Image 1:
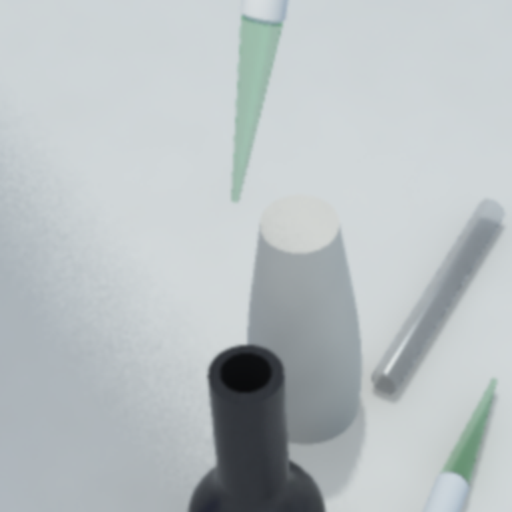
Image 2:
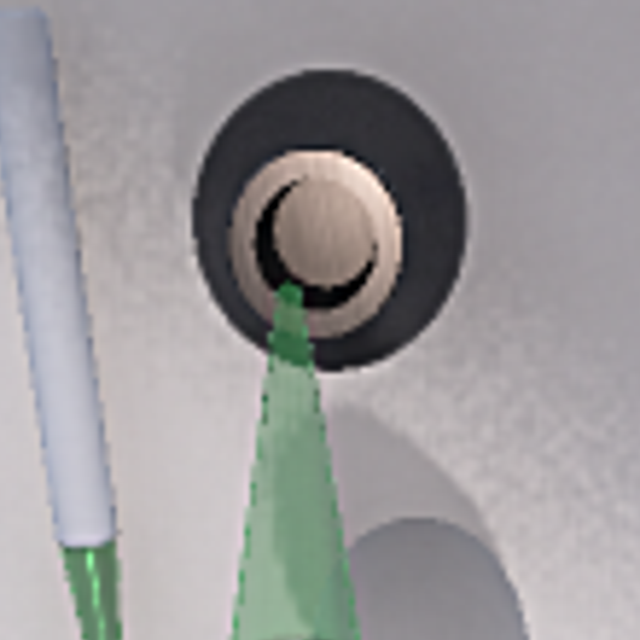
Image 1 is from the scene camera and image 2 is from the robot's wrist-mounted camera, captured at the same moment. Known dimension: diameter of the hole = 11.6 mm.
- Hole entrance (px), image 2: (315, 245)
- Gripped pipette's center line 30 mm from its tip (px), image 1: (257, 50)
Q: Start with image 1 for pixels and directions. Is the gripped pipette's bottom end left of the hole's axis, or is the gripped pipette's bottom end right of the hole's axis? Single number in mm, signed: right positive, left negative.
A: 0.4
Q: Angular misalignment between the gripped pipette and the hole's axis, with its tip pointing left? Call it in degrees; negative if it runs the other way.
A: 13
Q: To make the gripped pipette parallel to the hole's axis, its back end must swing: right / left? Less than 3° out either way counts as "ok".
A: Left
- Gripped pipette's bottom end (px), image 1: (234, 201)
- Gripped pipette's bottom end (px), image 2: (289, 293)
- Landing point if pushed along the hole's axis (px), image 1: (247, 370)
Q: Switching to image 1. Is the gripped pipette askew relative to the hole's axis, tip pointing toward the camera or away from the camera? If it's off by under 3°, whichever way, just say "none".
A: Toward
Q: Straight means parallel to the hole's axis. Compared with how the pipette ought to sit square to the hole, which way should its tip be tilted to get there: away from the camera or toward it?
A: Away from the camera
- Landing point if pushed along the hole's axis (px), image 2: (314, 254)
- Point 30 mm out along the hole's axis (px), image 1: (238, 280)
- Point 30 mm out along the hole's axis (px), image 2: (303, 263)
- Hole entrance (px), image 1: (245, 372)
